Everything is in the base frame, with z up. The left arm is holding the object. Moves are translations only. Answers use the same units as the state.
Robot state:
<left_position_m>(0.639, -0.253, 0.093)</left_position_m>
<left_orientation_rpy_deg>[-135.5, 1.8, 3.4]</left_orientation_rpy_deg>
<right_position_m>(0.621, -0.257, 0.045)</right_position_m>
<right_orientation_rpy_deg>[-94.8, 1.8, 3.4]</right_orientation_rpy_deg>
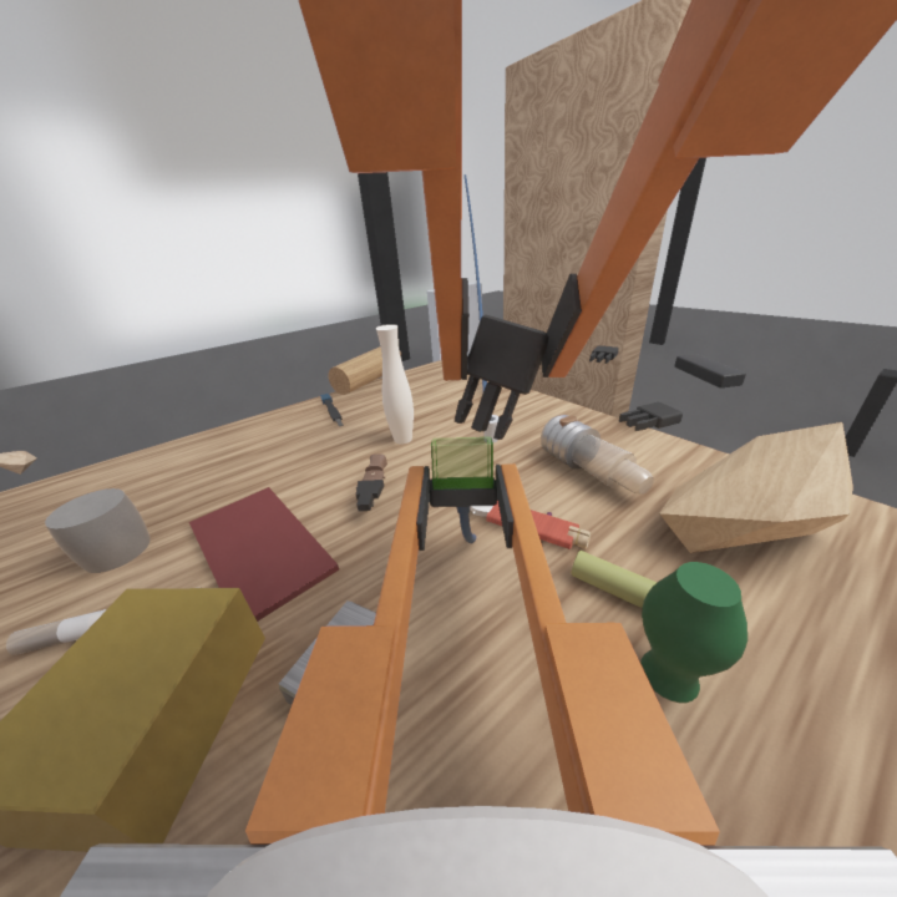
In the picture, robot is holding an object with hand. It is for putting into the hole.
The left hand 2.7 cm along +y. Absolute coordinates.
(0.639, -0.226, 0.093)
